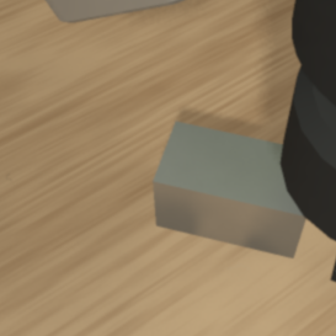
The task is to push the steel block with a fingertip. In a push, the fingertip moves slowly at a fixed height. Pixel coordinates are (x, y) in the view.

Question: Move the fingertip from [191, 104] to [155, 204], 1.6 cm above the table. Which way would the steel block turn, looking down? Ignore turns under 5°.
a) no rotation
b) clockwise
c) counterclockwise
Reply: c
